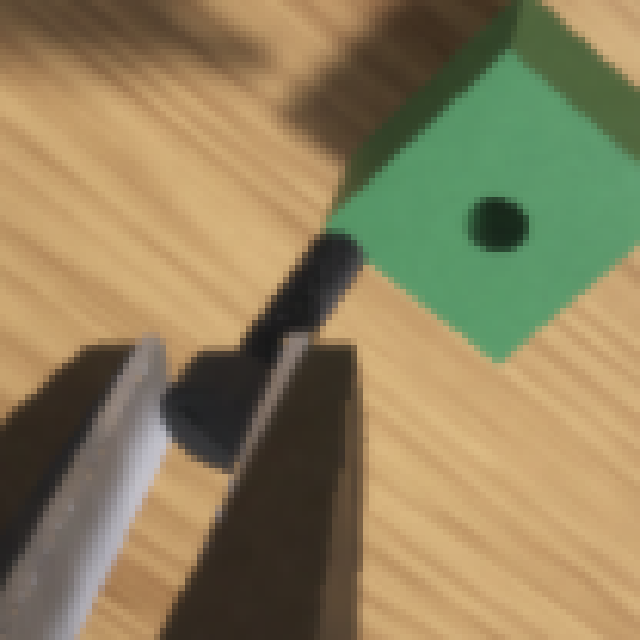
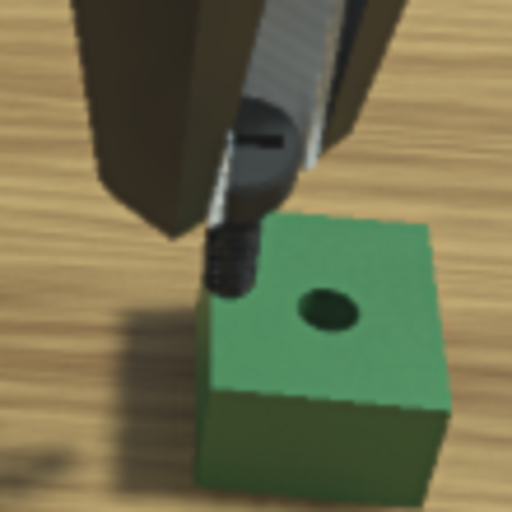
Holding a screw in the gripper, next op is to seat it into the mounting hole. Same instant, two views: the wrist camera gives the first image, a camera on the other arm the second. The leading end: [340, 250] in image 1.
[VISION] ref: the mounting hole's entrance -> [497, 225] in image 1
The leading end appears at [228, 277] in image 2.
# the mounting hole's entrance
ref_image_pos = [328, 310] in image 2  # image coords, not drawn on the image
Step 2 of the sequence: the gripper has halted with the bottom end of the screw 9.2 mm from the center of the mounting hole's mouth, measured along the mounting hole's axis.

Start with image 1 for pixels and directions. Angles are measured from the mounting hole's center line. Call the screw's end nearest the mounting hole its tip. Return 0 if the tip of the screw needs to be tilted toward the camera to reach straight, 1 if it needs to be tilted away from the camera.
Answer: 1

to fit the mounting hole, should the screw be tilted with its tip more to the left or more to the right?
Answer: left

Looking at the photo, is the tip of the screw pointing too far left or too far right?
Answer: It's pointing too far right.

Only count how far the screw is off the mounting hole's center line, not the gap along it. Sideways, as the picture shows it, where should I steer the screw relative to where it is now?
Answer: Further right
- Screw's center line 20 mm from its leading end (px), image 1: [227, 413]
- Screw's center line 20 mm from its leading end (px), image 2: [240, 156]
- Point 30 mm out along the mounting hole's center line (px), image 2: [386, 59]
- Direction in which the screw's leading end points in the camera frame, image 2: [0.11, 0.52, 0.85]
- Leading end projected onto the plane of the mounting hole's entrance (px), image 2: [216, 348]
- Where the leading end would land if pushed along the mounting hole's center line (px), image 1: [360, 196]
